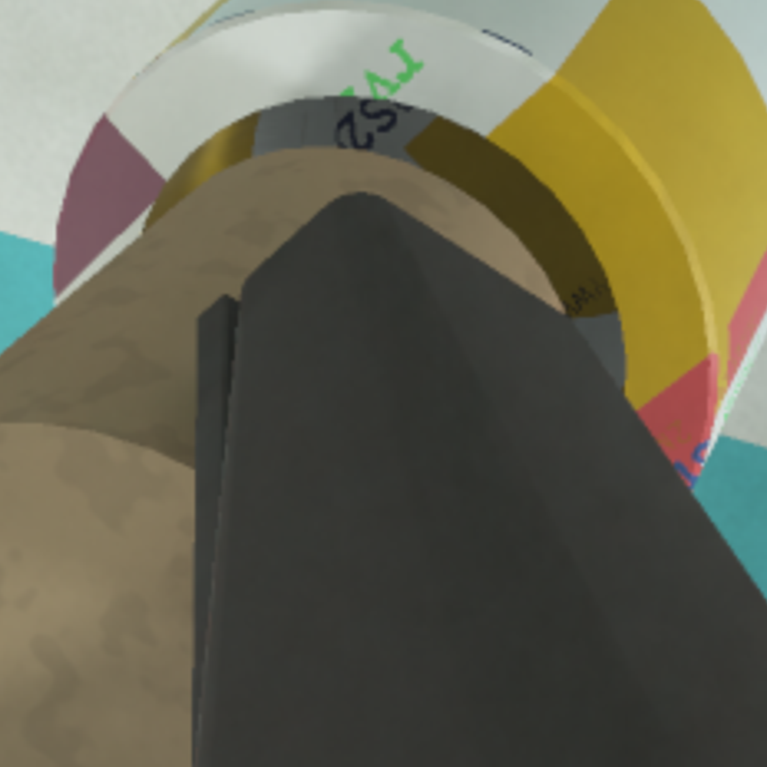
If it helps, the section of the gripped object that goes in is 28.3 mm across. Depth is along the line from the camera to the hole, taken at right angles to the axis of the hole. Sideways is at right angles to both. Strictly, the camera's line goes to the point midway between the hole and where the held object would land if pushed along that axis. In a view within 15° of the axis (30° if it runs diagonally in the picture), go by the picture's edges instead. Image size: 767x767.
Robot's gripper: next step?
It's lined up and straight, so push it straight in.
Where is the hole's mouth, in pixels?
[371, 347]
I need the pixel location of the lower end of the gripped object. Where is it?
[351, 376]
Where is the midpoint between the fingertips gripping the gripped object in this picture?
[115, 555]
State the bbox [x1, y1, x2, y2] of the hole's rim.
[131, 96, 624, 574]
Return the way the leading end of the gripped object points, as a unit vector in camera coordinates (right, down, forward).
[0.33, -0.55, 0.76]
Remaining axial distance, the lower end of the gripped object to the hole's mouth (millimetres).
3.6 mm
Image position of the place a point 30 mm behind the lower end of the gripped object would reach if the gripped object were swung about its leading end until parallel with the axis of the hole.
[143, 660]
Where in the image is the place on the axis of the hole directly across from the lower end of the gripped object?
[351, 376]
